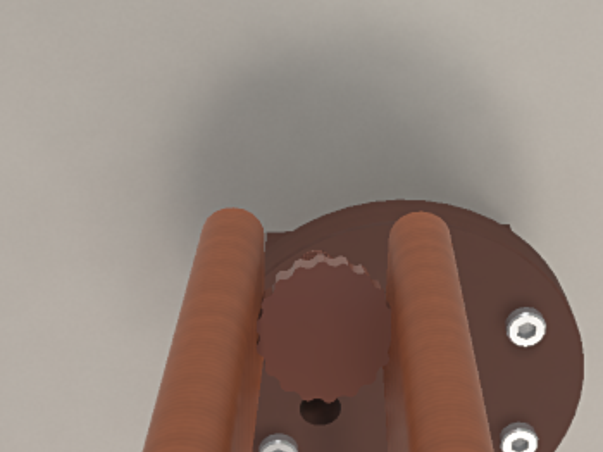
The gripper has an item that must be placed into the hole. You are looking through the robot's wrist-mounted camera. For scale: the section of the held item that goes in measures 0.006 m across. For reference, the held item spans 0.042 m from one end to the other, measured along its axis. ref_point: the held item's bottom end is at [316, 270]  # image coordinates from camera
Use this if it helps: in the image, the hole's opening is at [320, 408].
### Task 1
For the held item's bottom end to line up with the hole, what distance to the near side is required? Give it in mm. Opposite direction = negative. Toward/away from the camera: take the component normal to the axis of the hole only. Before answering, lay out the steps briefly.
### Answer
Tip at [316, 270], hole at [320, 408]
Gap along the axis ≈ 7.9 mm
Pushed straight in, it lands at [316, 242]
Its miss has a component of 166.4 px to the near side
Scale that way ≈ 5.45 px/mm
Offset = 166.4 / 5.45 = 30.5 mm
Answer: -30.5
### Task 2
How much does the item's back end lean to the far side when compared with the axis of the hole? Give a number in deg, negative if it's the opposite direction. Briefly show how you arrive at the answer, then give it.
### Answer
If it were straight, the item would be seen about 32° from end-on
It's seen about 9° from end-on
Its back end leans 32 - 9 = 23° to the near side, so its tip points to the far side
Answer: -23
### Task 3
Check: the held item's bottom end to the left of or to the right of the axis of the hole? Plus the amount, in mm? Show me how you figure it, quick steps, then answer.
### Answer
Tip at [316, 270], hole at [320, 408]
Gap along the axis ≈ 7.9 mm
Pushed straight in, it lands at [316, 242]
Its miss has a component of 2.8 px left
Scale that way ≈ 6.46 px/mm
Offset = 2.8 / 6.46 = 0.4 mm
Answer: left, 0.4 mm
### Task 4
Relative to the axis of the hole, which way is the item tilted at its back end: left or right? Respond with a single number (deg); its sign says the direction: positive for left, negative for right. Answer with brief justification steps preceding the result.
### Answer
Tip at [316, 270]
30 mm back along its center line: [322, 309]
If it were straight, that would be at [317, 407]
The difference has a component of 6.0 px right
At about 8.7 px/mm, that's 6.0 / 8.7 = 0.7 mm
Its back end leans asin(0.7 / 30) = 1° that way, so its tip points left
Answer: -1
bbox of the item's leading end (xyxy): [296, 249, 336, 290]
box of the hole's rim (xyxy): [299, 391, 341, 425]
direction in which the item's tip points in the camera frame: [-0.11, 0.03, 0.99]
